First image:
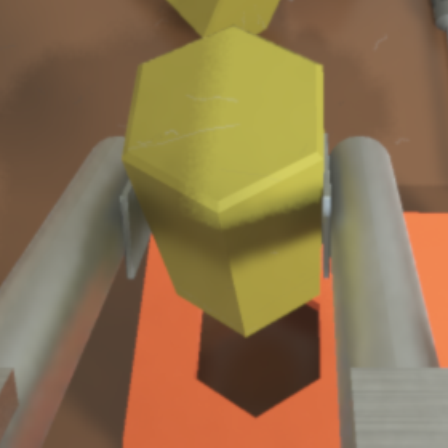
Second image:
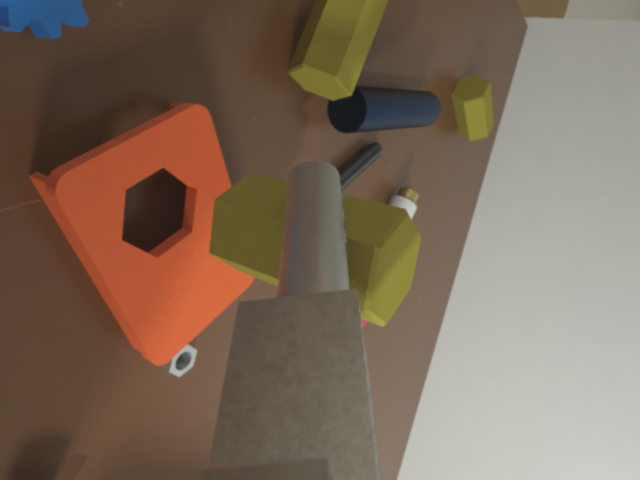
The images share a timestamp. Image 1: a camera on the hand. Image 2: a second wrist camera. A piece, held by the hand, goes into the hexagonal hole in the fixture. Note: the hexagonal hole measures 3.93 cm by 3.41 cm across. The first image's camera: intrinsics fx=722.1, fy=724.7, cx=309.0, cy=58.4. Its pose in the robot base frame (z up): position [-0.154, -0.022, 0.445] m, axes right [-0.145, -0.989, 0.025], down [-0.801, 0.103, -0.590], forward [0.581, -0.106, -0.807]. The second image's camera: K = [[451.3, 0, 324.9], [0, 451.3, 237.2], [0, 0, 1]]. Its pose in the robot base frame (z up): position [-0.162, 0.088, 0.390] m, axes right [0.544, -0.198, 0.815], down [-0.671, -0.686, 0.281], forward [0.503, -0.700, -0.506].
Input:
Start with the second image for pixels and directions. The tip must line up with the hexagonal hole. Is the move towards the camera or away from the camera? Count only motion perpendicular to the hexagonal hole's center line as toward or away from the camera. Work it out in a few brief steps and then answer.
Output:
The second image: tip at (242, 222), hexagonal hole at (161, 212)
The first image: tip at (250, 256), hexagonal hole at (258, 339)
Let g be the gap along the axis, d the offset away from the second image's camera, and s the offset downward in the second image
s ≈ -7.8 mm
In the second image it looks 27.7 mm out along the axis: 0.64 g + 0.77 d + 0.02 s = 27.7
In the first image it looks 0.3 mm across the axis (right is positive): 0.85 d + 0.52 s = 0.3
Solving: g = 37.4 mm, d = 5.1 mm
Answer: Towards
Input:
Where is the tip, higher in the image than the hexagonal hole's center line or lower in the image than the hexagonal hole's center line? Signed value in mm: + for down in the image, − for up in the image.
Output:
-7.8
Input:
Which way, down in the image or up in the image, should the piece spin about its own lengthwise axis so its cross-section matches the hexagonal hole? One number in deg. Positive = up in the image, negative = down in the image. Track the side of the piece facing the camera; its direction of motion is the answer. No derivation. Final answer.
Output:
0
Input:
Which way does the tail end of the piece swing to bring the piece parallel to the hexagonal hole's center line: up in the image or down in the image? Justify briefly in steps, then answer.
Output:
Tip at (242, 222)
50 mm back along its center line: (355, 257)
If it were straight, that would be at (353, 263)
The difference has a component of 5.7 px up in the image
At about 3.09 px/mm, that's 5.7 / 3.09 = 1.8 mm
Its tail end leans asin(1.8 / 50) = 2° that way, so its tip points down in the image
Answer: Down
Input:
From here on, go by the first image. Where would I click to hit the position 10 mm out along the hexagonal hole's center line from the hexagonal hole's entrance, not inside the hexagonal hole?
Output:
(257, 329)
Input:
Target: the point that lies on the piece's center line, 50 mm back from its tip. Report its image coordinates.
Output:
(233, 150)
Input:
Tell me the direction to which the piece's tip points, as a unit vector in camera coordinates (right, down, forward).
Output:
[0.00, 0.61, 0.79]
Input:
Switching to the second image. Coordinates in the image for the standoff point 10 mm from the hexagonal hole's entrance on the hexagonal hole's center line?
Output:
(177, 219)
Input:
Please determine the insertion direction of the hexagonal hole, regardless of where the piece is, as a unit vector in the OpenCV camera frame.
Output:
[-0.82, -0.28, 0.51]
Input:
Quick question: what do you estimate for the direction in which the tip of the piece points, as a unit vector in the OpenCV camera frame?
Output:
[-0.83, -0.25, 0.51]
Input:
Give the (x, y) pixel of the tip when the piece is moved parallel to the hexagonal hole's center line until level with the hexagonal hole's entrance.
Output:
(178, 198)
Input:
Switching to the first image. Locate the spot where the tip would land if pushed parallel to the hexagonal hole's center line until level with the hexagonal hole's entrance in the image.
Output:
(255, 305)
